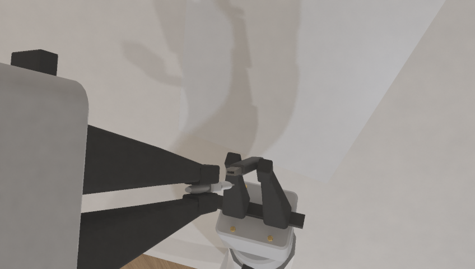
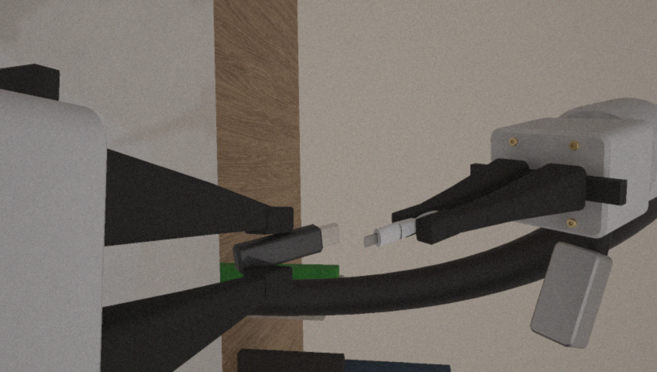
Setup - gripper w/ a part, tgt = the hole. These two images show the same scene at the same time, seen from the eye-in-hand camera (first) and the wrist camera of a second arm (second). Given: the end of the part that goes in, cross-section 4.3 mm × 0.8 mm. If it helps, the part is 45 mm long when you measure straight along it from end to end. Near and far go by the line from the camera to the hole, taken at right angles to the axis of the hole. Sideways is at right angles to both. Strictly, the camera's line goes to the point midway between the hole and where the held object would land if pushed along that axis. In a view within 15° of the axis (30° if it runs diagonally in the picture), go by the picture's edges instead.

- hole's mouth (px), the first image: (230,172)
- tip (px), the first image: (231,184)
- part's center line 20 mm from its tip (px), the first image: (214,186)
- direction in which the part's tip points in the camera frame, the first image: [0.43, 0.07, 0.90]
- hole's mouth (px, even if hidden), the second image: (336,232)
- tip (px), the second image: (364,242)
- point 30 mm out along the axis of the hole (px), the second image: (399,215)
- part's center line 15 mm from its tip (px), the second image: (391,232)
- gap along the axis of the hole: 9.0 mm
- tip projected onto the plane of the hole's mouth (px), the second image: (344,248)
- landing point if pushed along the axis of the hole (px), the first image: (238,181)
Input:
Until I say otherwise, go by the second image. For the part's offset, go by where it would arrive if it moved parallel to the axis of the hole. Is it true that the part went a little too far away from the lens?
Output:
No
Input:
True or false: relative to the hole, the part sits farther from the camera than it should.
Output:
False
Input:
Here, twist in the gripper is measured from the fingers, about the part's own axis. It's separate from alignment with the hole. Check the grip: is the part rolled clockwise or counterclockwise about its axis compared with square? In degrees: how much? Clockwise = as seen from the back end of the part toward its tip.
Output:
Can't tell exactly from this view: somewhere between 15° clockwise and 21° counterclockwise. I'd look again from closer, or from another side.
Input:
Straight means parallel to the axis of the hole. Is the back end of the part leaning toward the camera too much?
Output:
No
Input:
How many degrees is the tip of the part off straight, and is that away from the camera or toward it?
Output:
9°, toward the camera
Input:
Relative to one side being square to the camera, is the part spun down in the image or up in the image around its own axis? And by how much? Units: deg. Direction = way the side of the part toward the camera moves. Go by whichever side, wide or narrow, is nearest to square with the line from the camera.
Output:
Can't tell exactly from this view: probably between 9° up and 33° down. I'd look again from closer, or from another side.
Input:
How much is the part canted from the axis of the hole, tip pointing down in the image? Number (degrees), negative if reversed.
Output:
+3
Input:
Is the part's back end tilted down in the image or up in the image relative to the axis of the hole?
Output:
up
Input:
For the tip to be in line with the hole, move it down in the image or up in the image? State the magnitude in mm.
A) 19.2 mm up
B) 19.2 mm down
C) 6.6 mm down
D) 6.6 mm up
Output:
D
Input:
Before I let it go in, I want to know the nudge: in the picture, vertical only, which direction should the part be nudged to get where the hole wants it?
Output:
Up
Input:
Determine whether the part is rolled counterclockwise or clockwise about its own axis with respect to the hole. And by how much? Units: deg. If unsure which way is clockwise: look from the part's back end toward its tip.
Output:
Hard to tell from this view: probably between 18° clockwise and 18° counterclockwise. I'd look again from closer, or from another side.
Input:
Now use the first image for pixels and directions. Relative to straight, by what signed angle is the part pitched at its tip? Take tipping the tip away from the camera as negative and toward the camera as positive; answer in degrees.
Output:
-5°
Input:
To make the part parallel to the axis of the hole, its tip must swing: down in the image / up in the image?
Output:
up
